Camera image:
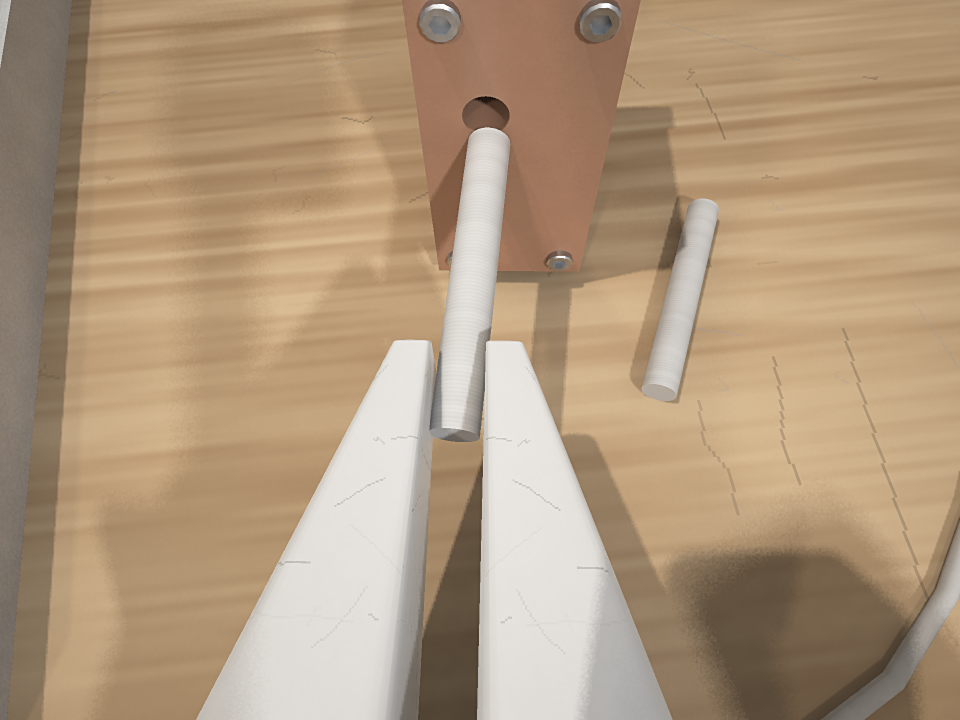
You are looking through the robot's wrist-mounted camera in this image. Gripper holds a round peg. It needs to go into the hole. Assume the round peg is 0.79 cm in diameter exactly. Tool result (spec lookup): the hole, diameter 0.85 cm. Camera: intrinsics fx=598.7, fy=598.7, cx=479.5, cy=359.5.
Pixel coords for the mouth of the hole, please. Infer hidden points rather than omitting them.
[485, 116]

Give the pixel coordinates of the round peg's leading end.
[489, 143]

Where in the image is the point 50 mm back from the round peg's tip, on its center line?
[458, 397]

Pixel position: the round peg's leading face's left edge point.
[468, 141]

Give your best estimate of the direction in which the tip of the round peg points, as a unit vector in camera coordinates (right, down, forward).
[0.10, -0.92, 0.37]

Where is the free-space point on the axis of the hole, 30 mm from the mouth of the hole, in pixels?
[482, 253]

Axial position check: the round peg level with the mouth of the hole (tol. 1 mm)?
Yes

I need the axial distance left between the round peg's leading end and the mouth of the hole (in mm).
0.6 mm

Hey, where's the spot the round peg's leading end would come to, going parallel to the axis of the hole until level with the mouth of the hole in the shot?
[489, 140]

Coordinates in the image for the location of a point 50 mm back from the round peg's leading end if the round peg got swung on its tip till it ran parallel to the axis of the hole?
[484, 389]

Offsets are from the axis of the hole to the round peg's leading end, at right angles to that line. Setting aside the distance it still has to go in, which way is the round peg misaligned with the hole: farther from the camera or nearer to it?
Farther

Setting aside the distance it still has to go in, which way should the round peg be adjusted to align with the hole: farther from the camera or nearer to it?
Nearer

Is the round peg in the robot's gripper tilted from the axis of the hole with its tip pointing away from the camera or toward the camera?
Toward

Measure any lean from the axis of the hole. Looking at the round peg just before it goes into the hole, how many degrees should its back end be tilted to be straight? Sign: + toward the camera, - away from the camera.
+4°
